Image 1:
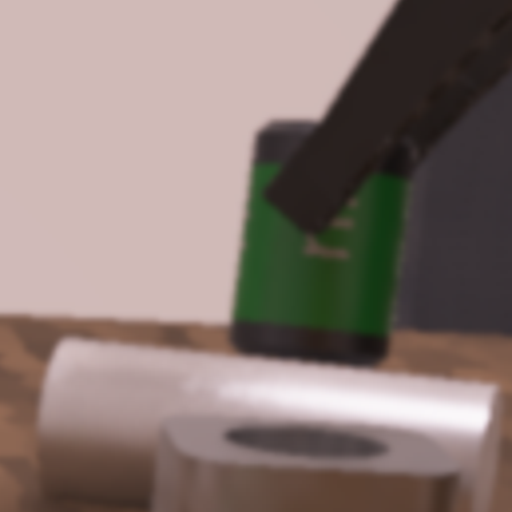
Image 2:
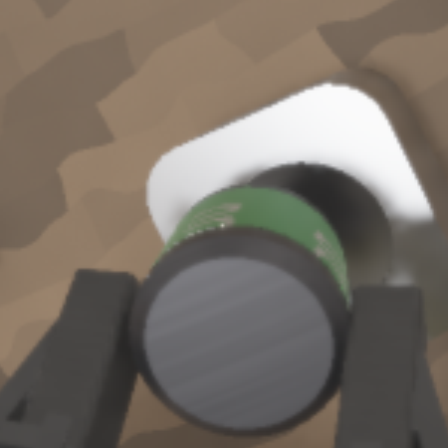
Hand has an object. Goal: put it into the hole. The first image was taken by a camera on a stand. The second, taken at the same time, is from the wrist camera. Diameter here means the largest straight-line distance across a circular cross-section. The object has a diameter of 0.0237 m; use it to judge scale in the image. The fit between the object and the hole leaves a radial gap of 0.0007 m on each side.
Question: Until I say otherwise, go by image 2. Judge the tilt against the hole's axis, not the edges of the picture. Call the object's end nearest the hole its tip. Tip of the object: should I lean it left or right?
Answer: Right.

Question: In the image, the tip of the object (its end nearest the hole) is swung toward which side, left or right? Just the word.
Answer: left

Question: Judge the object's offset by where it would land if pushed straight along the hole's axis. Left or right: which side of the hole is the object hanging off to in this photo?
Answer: left

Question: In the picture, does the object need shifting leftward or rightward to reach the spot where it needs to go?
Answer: It needs shifting rightward.

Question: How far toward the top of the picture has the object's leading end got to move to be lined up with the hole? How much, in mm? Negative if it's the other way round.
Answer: 0.0
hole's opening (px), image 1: (306, 442)
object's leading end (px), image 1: (305, 363)
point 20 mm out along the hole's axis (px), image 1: (319, 311)
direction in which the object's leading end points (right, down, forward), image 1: [-0.11, 0.99, 0.10]
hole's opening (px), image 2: (307, 243)
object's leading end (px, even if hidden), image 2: (257, 263)
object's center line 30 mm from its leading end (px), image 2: (241, 331)
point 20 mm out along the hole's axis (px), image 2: (280, 280)
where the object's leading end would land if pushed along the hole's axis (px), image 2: (276, 241)
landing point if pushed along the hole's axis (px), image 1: (296, 446)
